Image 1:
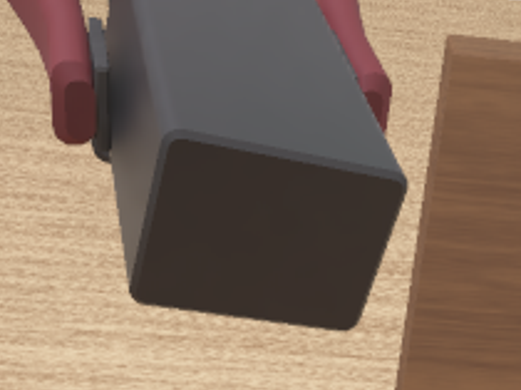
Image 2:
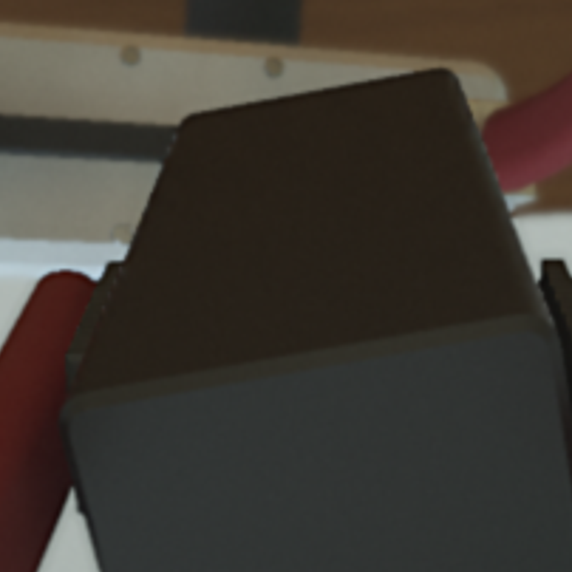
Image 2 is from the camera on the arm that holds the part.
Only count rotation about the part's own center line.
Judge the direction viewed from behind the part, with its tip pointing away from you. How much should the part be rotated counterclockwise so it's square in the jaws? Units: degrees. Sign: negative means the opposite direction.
-11
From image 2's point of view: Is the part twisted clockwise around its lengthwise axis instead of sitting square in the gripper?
No
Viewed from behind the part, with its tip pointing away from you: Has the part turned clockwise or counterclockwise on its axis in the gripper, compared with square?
Counterclockwise
